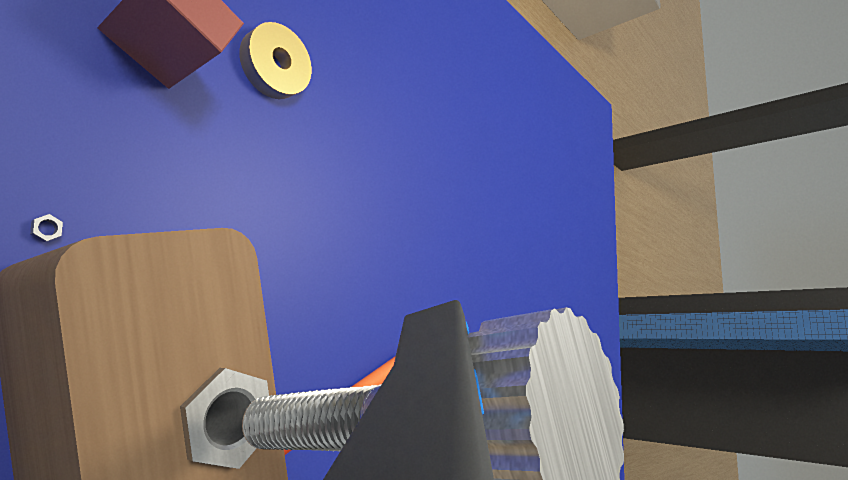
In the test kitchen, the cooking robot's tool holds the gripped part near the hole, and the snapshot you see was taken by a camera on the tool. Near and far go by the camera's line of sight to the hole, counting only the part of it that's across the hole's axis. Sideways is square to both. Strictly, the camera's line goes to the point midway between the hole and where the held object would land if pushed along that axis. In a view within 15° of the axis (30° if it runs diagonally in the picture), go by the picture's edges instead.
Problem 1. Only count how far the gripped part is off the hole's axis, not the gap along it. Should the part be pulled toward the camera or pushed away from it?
pushed
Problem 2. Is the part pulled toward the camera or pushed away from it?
pulled
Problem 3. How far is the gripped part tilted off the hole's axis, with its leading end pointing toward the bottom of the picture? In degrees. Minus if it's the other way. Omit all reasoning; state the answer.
7
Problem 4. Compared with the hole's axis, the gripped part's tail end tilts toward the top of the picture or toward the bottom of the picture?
up
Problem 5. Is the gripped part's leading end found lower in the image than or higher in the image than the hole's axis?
higher
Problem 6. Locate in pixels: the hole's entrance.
x=232, y=418
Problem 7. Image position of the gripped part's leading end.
x=264, y=422
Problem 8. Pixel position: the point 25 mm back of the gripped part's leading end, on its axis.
x=314, y=420
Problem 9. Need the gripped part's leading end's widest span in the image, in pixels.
50
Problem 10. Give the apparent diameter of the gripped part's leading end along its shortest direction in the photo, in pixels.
40
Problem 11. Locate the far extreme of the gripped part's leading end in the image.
x=283, y=426
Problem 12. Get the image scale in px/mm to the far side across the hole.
2.7
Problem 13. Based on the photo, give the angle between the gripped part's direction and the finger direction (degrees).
57
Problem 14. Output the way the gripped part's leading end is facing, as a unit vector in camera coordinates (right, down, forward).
[-0.75, 0.24, 0.62]
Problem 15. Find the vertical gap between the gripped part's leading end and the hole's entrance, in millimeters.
21
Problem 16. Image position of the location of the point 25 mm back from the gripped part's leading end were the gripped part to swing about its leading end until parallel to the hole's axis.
x=314, y=432
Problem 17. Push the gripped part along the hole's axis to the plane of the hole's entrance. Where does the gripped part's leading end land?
x=229, y=415
